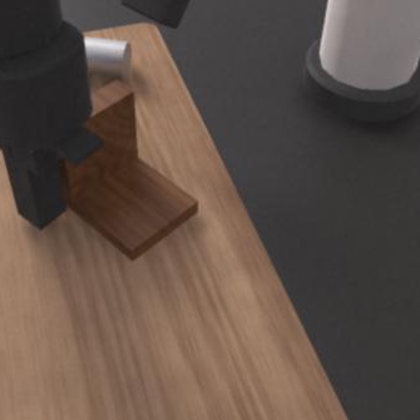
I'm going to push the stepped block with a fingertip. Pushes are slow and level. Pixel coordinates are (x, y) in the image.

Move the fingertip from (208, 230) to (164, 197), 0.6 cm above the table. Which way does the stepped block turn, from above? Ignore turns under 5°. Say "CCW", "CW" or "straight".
CCW
